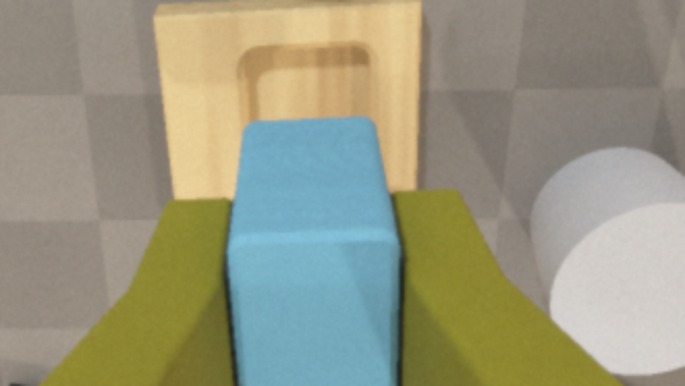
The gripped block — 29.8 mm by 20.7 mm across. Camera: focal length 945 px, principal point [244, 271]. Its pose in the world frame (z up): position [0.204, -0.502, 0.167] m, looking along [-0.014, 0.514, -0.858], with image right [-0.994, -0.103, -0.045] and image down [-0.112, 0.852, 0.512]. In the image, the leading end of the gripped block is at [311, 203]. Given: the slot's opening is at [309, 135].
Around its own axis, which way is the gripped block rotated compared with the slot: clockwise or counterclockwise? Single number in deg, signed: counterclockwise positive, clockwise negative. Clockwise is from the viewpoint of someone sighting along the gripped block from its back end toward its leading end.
0
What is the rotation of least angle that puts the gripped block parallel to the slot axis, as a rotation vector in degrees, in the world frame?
[0, 0, 0]
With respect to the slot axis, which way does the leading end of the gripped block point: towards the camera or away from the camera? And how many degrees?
0°
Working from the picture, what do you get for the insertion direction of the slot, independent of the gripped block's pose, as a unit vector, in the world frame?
[0.00, 0.00, -1.00]
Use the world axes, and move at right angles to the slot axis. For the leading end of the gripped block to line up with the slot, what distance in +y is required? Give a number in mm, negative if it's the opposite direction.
-2.7
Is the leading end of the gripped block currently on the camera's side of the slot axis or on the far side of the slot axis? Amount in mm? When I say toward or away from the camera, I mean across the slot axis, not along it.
far side, 2.7 mm
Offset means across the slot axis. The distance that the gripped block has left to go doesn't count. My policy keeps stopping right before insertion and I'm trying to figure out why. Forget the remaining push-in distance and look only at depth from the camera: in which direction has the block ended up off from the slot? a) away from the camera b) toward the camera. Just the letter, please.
a
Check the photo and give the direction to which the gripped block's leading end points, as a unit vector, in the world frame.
[0.00, 0.00, -1.00]
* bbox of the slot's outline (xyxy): [243, 47, 371, 214]
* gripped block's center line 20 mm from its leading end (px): [313, 265]
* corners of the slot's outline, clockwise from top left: [243, 54], [371, 47], [370, 209], [254, 214]
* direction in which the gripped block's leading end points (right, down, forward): [0.05, -0.51, 0.86]
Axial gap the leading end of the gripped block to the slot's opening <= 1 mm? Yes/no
no
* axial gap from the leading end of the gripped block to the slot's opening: 21.8 mm
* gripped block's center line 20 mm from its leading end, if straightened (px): [313, 265]
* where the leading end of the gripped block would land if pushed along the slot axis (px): [309, 148]
